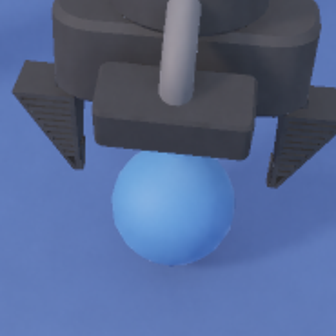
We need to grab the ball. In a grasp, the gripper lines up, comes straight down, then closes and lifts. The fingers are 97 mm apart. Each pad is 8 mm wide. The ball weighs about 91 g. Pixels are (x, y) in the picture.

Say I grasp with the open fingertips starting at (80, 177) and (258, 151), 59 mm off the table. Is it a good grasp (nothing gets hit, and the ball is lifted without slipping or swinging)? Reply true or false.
false
